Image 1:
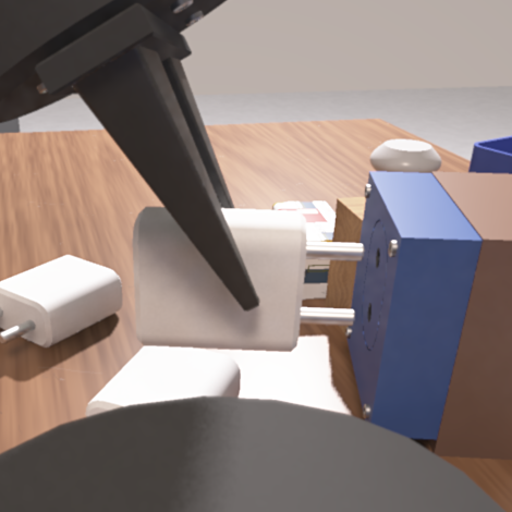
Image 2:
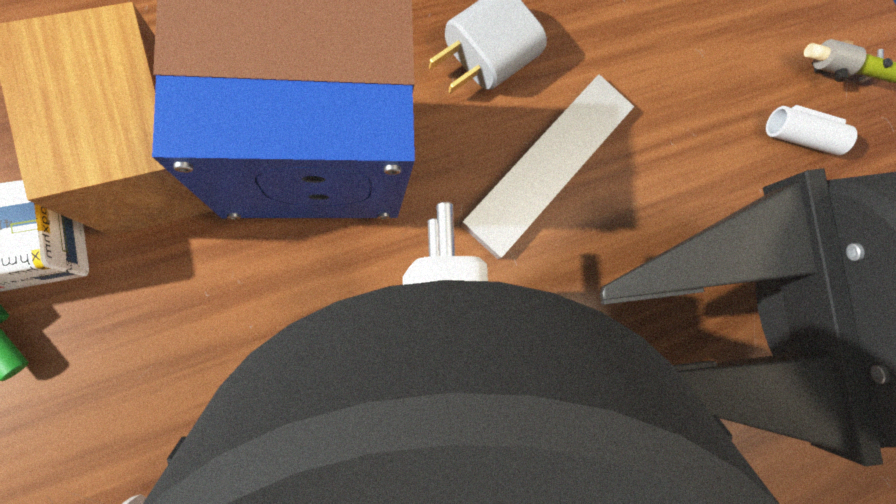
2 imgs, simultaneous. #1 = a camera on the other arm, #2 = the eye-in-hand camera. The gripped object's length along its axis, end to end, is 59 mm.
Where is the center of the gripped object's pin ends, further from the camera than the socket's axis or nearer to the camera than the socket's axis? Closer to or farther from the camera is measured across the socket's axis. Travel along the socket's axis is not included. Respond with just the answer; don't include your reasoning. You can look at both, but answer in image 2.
nearer
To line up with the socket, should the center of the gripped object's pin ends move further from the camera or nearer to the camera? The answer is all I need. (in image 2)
further
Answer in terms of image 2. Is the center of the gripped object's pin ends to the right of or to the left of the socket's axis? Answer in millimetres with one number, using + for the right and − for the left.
+35.5
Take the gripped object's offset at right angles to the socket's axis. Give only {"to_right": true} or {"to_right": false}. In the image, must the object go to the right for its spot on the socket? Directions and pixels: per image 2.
{"to_right": false}
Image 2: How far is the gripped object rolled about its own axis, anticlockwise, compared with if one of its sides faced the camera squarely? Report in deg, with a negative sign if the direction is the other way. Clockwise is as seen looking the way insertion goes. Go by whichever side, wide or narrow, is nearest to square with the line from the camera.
-9
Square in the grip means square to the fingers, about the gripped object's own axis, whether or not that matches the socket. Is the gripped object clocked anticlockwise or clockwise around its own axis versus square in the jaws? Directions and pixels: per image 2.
clockwise
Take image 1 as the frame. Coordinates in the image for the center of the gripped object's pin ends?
[358, 286]
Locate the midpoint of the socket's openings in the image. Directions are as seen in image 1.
[373, 285]
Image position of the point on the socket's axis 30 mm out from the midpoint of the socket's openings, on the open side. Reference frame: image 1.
[279, 282]
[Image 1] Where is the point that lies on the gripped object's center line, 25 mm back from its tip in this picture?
[264, 282]
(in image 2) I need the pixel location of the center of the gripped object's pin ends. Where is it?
[439, 212]
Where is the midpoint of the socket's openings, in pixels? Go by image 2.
[316, 188]
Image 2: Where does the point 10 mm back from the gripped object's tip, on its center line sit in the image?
[440, 247]
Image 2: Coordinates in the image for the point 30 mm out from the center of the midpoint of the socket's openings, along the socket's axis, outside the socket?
[316, 287]
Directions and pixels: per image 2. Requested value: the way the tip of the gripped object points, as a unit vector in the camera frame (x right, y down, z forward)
[-0.04, -0.99, 0.16]
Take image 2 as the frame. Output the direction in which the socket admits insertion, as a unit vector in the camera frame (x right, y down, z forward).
[-0.04, -0.99, 0.16]
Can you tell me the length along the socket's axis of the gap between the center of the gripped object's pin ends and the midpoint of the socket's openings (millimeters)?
11.0
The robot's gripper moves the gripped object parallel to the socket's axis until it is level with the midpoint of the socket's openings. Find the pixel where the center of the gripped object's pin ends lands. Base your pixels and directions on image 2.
[438, 174]
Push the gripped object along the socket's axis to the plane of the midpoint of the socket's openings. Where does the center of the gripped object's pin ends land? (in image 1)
[400, 287]
